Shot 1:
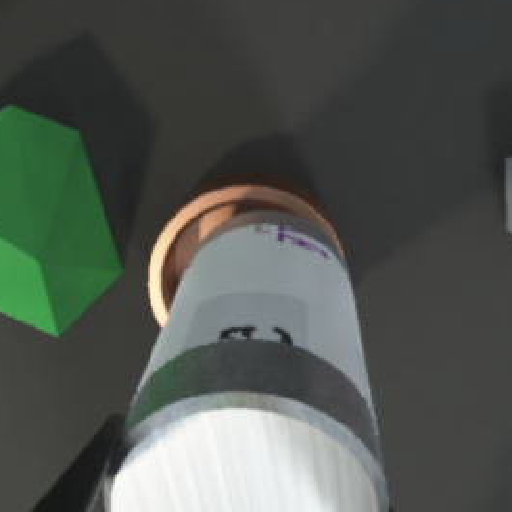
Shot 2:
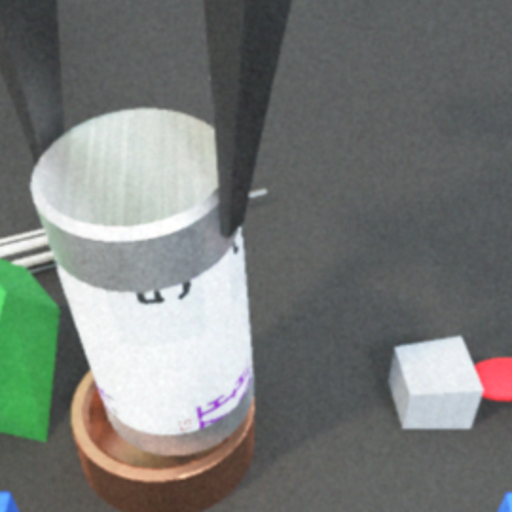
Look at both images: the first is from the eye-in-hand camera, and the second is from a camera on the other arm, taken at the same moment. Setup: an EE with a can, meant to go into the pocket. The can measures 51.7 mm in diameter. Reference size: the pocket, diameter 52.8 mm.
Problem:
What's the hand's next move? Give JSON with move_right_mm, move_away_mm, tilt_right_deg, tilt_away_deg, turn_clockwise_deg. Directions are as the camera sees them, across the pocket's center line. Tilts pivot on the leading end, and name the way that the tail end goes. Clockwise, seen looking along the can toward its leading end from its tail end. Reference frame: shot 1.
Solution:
{"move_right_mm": -6.3, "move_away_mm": 1.2, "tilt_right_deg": 2, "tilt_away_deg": -5, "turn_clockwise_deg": 0}
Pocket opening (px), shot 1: [247, 287]
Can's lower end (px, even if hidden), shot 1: [267, 288]
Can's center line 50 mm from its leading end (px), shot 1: [258, 371]
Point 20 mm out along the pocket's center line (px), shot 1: [245, 309]
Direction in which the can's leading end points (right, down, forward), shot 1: [0.07, -0.48, 0.87]
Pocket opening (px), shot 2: [163, 402]
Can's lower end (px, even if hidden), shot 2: [180, 394]
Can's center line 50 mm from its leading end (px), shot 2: [160, 298]
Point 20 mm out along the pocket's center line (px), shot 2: [158, 364]
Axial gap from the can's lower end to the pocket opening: 3.9 mm
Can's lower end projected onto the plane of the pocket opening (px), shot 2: [181, 401]
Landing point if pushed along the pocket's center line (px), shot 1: [267, 284]
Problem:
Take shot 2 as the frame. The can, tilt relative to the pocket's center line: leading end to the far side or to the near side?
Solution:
Far side
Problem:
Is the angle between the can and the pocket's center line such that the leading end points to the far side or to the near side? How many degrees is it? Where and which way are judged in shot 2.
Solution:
Far side, 4°
